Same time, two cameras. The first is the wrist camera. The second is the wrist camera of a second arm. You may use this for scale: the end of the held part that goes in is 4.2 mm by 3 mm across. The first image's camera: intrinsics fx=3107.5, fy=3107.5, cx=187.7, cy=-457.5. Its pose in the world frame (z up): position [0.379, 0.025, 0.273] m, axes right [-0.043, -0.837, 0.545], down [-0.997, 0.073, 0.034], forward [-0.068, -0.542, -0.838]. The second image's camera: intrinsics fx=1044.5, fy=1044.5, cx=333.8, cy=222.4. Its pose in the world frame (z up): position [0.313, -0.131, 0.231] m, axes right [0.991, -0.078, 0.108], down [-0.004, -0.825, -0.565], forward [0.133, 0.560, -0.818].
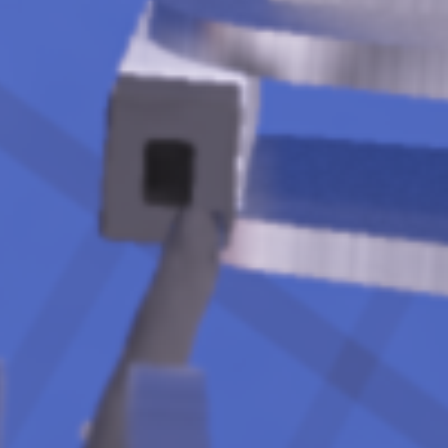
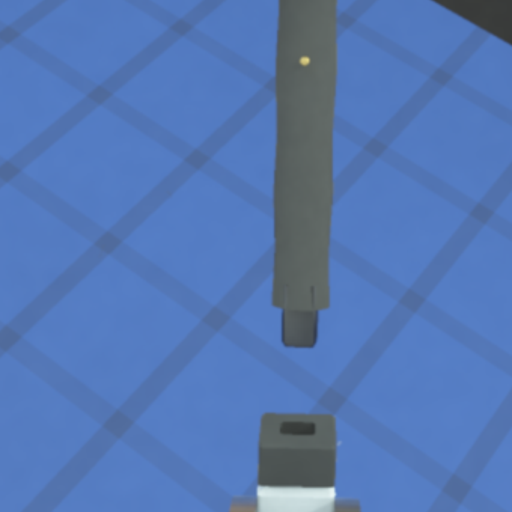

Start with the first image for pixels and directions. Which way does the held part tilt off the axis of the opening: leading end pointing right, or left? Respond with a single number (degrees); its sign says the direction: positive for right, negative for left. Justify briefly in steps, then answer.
Leading end at (199, 239)
30 mm back along its center line: (131, 418)
If it were straight, that would be at (154, 417)
The difference has a component of 21.6 px left
At about 20.18 px/mm, that's 21.6 / 20.18 = 1.1 mm
Its back end leans asin(1.1 / 30) = 2° that way, so its leading end points right
So: +2
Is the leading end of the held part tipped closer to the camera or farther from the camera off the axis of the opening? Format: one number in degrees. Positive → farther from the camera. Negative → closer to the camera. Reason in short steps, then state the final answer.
If it were straight, the held part would be seen about 17° from end-on
It's seen about 18° from end-on
Its back end leans 18 - 17 = 1° farther from the camera, so its leading end points closer to the camera
So: -1
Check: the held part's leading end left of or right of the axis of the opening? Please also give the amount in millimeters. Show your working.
Leading end at (199, 239), opening at (168, 173)
Gap along the axis ≈ 13.0 mm
Pushed straight in, it lands at (214, 179)
Its miss has a component of 45.9 px right
Scale that way ≈ 15.79 px/mm
Offset = 45.9 / 15.79 = 2.9 mm
So: 2.9 mm right
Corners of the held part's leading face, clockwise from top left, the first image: (182, 207), (224, 214), (216, 271), (173, 264)
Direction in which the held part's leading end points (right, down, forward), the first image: [0.12, -0.07, 0.99]
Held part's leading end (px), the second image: (299, 343)
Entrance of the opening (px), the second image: (298, 428)
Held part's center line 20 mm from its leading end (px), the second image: (303, 180)
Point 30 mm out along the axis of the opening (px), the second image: (305, 199)
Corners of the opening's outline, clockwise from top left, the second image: (280, 421), (315, 422), (315, 435), (280, 434)
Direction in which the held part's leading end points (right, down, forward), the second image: [-0.03, 0.96, 0.27]
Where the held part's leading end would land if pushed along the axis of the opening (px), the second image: (296, 440)
